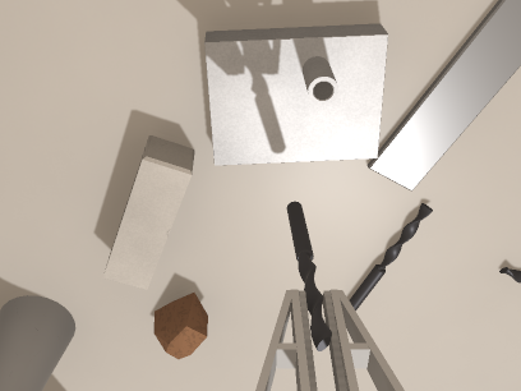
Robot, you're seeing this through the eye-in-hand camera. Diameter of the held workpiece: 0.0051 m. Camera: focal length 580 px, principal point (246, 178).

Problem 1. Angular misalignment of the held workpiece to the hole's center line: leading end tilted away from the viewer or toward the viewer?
Away

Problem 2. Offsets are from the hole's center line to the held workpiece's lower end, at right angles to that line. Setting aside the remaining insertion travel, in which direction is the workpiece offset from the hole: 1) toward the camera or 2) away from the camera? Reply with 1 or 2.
2

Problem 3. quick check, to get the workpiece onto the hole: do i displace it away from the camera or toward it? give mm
toward the camera, 37.1 mm

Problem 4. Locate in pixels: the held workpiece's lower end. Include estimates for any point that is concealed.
(294, 207)

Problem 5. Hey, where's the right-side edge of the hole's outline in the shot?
(333, 88)

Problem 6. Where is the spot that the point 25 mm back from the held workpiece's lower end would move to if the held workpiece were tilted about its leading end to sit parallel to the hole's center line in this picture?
(301, 255)

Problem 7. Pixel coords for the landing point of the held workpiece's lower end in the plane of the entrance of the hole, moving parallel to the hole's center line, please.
(293, 203)

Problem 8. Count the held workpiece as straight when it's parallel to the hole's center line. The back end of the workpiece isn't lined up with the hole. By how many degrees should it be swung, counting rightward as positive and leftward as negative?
-2°

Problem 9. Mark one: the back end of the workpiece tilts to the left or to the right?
right

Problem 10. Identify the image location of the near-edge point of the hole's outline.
(321, 82)

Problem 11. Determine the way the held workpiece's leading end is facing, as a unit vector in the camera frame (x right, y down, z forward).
[-0.04, -0.48, 0.87]

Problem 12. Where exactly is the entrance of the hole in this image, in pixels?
(323, 91)

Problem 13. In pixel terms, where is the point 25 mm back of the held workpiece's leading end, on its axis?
(304, 252)

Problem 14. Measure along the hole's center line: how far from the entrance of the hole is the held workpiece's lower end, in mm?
2.4 mm

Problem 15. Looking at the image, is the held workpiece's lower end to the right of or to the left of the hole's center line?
Left
